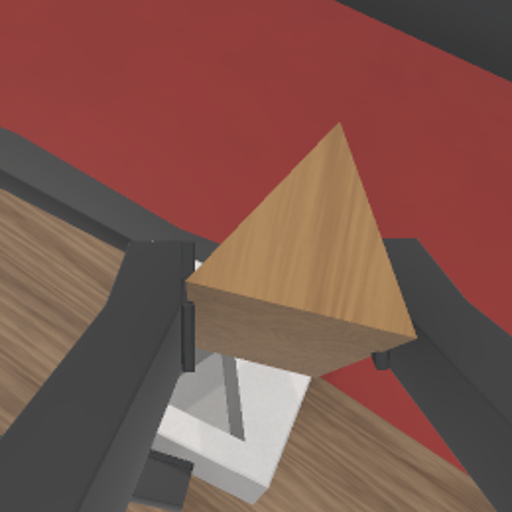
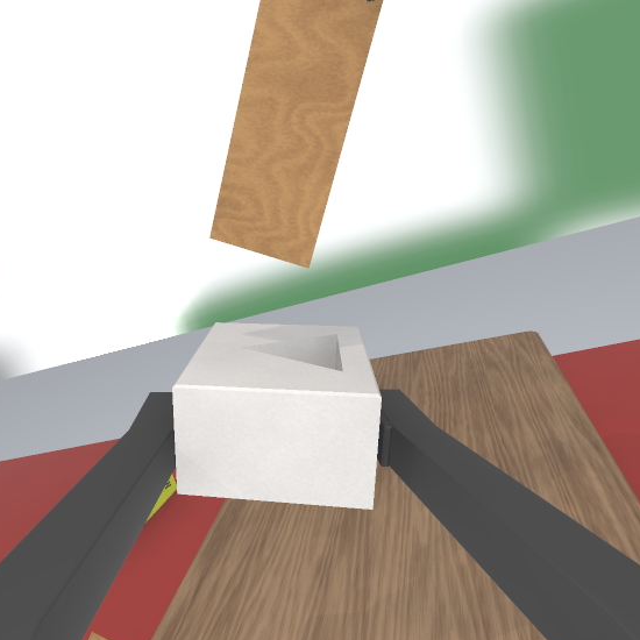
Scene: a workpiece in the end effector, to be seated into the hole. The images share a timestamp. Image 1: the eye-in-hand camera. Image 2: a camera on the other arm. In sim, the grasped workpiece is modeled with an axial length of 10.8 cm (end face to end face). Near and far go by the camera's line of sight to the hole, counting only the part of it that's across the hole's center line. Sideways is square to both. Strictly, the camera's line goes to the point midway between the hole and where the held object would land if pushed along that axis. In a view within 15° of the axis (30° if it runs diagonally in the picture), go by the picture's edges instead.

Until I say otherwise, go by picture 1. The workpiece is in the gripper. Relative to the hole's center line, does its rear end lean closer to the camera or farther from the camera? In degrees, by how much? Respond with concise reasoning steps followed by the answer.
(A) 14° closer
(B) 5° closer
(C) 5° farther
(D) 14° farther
Tip at (261, 326)
50 mm back along its center line: (278, 300)
If it were straight, that would be at (298, 247)
The difference has a component of 53.5 px closer to the camera
At about 4.58 px/mm, that's 53.5 / 4.58 = 11.7 mm
Its rear end leans asin(11.7 / 50) = 14° that way, so its tip points farther from the camera
Final answer: A
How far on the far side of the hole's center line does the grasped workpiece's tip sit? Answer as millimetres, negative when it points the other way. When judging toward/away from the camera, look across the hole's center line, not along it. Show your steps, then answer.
Picture 1: tip at (261, 326), hole at (203, 381)
Picture 2: tip at (269, 251), hole at (305, 349)
Let g be the gap along the axis, d the offset away from picture 1's camera, and s the offset to the right in picture 1
s ≈ 8.8 mm
In picture 1 it looks 17.5 mm out along the axis: 0.27 g + 0.96 d - 0.06 s = 17.5
In picture 2 it looks 28.4 mm out along the axis: 0.95 g - 0.01 d + 0.32 s = 28.4
Solving: g = 27.0 mm, d = 11.2 mm
Final answer: 11.2
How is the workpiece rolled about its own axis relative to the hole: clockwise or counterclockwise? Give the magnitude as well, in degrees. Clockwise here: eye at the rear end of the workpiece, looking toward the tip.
Counterclockwise, 11°
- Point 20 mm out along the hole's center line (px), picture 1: (210, 360)
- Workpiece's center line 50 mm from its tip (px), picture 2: (315, 66)
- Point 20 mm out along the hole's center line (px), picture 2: (307, 281)
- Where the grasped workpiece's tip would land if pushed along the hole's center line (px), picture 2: (268, 339)
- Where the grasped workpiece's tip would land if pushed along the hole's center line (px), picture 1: (247, 357)
